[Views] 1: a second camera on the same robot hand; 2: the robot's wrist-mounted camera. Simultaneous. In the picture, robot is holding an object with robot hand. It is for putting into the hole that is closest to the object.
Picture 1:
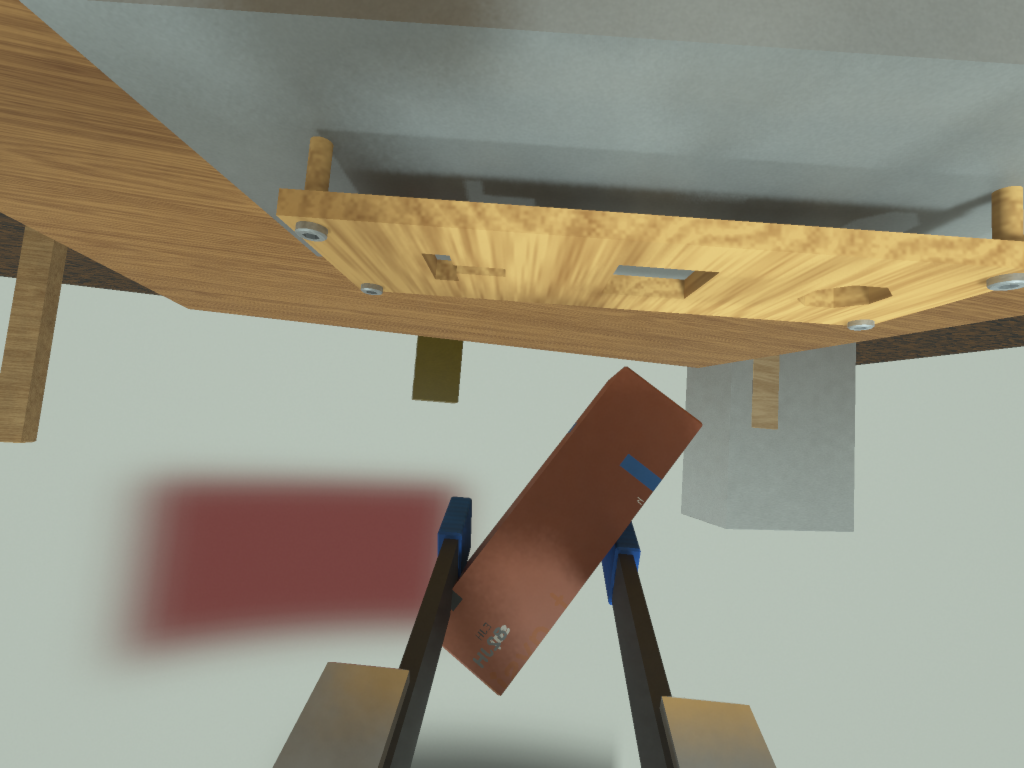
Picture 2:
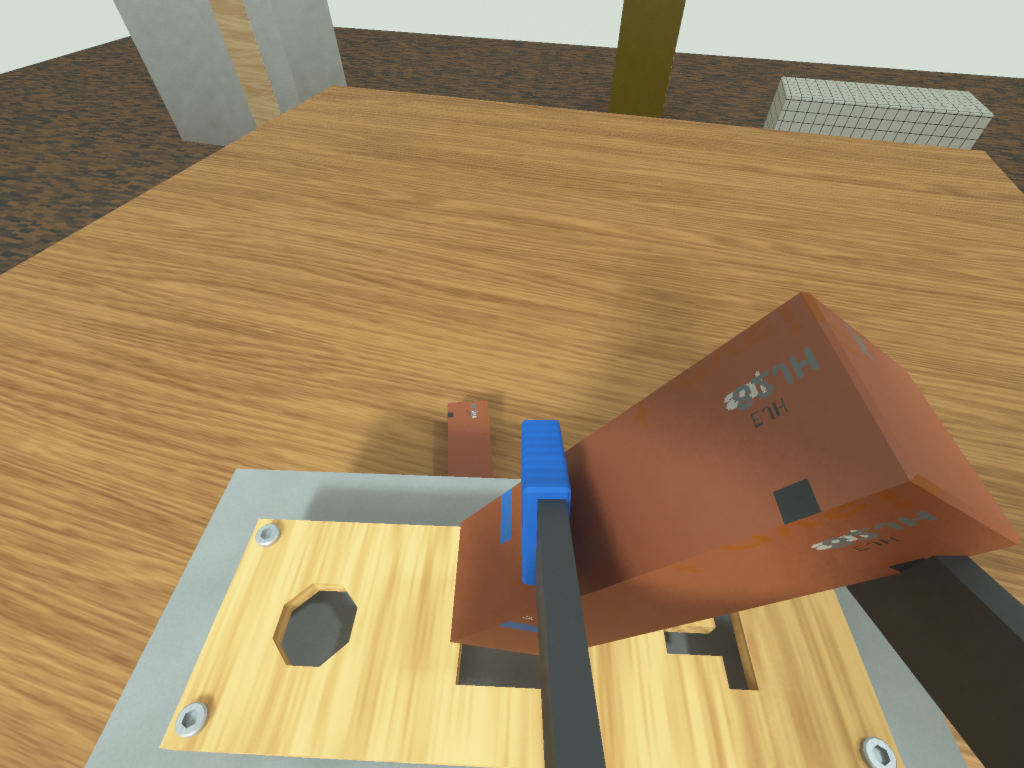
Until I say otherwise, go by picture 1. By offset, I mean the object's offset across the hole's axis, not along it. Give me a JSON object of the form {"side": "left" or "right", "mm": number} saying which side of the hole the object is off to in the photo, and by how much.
{"side": "right", "mm": 0.8}

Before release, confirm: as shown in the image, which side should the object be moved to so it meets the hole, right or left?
Left

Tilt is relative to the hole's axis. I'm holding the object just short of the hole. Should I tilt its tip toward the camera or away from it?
Toward the camera.

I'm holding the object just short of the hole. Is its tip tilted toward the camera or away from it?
Away from the camera.

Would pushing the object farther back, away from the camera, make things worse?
Yes

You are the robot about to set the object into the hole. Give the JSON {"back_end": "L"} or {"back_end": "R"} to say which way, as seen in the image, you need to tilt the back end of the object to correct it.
{"back_end": "R"}

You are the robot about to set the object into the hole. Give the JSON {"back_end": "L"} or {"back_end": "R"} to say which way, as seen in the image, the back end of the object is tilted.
{"back_end": "L"}
